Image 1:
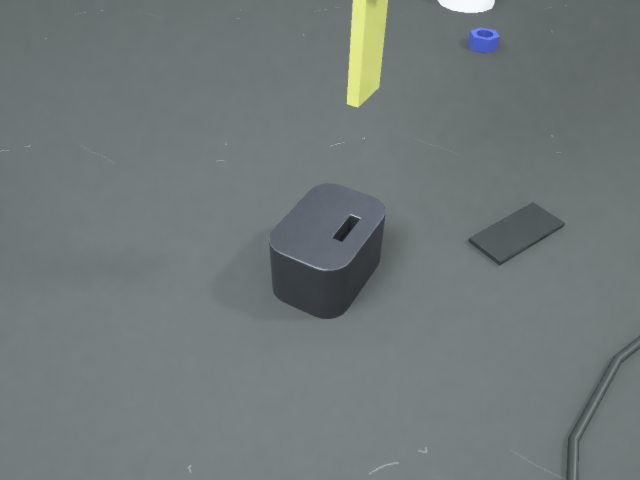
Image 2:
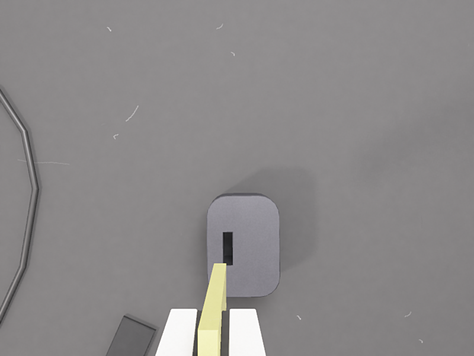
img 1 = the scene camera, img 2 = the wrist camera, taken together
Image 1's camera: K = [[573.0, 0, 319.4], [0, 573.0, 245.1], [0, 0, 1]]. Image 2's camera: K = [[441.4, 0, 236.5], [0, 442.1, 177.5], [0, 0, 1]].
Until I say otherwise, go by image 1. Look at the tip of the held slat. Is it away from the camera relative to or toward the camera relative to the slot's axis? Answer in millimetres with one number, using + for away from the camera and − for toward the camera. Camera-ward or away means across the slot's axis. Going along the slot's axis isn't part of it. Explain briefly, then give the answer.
Tip at (363, 96), slot at (346, 227)
Gap along the axis ≈ 60.4 mm
Pushed straight in, it lands at (354, 225)
Its miss has a component of 2.8 px away from the camera
Scale that way ≈ 1.6 px/mm
Offset = 2.8 / 1.6 = 1.7 mm
=> 1.7
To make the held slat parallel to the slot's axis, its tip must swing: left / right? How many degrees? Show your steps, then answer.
Tip at (363, 96)
30 mm back along its center line: (370, 9)
If it were straight, that would be at (369, 9)
The difference has a component of 1.1 px right
At about 3.23 px/mm, that's 1.1 / 3.23 = 0.3 mm
Its tail end leans asin(0.3 / 30) = 1° that way, so its tip points left
=> Right, 1 degree
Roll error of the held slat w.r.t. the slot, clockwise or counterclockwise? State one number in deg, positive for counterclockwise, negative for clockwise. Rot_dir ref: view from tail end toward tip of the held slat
-1
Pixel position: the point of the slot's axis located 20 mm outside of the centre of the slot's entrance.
(348, 190)
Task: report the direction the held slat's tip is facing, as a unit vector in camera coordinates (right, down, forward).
[-0.02, 0.72, 0.70]
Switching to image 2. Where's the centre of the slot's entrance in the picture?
(227, 248)
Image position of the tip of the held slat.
(220, 285)
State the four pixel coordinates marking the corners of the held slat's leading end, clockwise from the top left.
(214, 263), (226, 263), (226, 307), (214, 307)
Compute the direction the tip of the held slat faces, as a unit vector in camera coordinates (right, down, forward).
[0.00, -0.02, 1.00]
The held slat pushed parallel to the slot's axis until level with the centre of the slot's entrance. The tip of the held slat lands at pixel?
(223, 254)
